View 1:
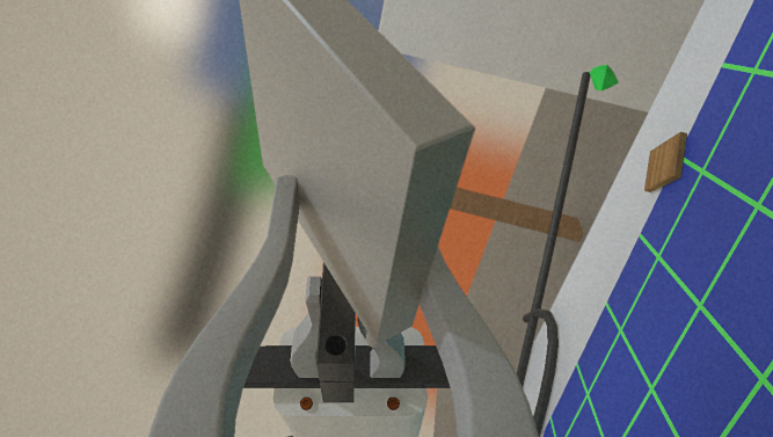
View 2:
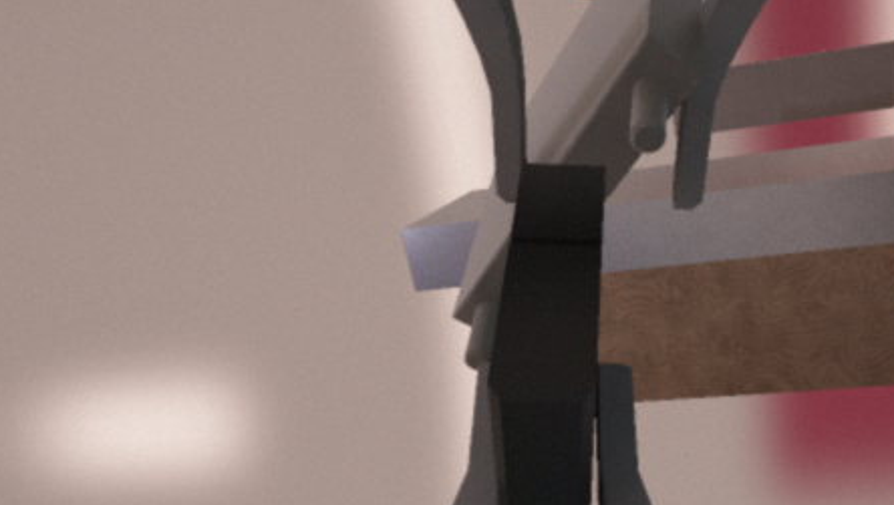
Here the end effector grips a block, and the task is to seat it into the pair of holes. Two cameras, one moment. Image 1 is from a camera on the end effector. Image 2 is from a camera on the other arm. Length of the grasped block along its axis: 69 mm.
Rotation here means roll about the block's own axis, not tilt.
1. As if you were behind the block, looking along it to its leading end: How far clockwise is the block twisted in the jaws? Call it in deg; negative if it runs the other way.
-31
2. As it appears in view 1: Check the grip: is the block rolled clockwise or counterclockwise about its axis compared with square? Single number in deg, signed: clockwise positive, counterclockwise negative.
-31
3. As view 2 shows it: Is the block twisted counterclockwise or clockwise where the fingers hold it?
Clockwise
